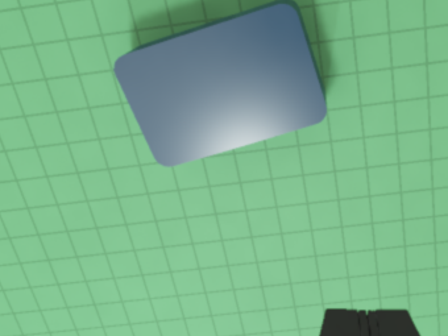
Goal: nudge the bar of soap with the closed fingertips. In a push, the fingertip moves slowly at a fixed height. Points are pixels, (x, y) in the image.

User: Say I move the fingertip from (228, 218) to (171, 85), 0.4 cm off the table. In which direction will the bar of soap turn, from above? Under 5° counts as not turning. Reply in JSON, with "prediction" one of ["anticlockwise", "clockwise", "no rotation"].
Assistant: {"prediction": "clockwise"}
